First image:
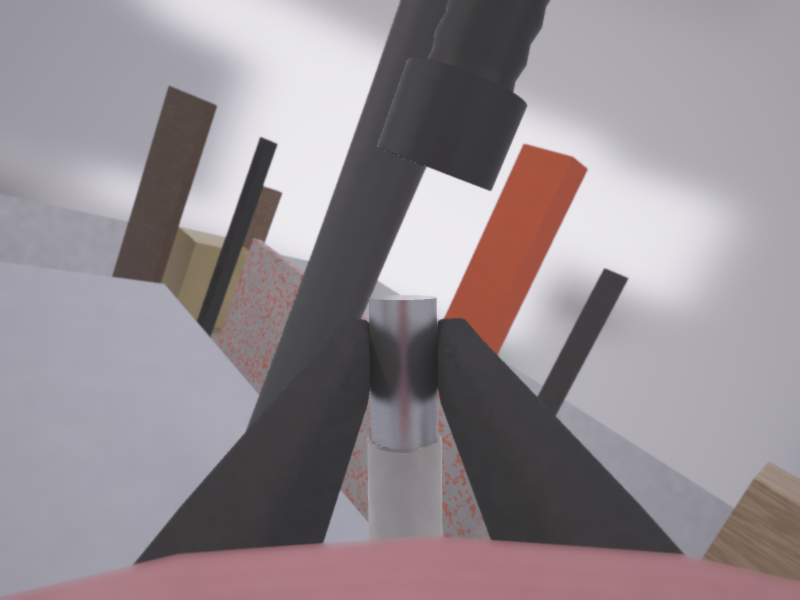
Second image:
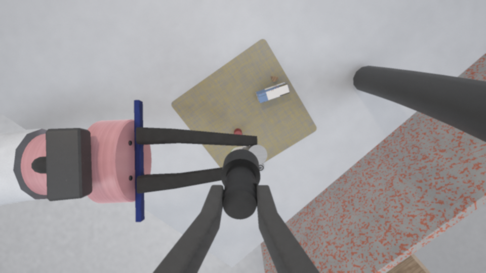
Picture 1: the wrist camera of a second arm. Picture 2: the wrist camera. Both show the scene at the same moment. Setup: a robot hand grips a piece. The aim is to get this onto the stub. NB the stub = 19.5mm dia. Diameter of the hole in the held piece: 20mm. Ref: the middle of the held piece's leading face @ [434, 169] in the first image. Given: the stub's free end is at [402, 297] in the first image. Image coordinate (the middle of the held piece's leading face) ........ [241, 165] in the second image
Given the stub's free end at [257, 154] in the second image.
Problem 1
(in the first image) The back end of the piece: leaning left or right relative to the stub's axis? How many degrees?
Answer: Right, 22°
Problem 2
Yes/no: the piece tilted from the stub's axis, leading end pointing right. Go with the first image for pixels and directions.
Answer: No
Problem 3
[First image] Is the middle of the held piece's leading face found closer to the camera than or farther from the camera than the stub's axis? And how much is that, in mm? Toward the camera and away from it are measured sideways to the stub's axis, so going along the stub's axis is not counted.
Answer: Closer, 21 mm
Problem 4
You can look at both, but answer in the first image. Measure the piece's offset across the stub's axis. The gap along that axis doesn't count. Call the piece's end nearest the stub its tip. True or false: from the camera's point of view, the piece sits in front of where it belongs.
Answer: True
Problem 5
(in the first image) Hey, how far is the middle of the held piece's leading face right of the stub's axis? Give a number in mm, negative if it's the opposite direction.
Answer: 8
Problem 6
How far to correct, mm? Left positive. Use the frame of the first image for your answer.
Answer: 8 mm
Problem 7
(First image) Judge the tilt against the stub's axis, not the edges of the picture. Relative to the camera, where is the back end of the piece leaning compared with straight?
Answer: Toward the camera
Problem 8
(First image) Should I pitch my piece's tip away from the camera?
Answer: No.
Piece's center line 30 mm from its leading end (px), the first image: [484, 39]
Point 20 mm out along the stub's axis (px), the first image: [402, 226]
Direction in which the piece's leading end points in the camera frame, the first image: [-0.35, 0.90, 0.26]
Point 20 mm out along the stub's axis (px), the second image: [262, 155]
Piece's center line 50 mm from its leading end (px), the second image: [239, 199]
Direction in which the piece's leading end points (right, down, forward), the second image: [0.00, -0.30, 0.95]
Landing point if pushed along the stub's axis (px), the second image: [235, 164]
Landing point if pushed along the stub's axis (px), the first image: [434, 303]
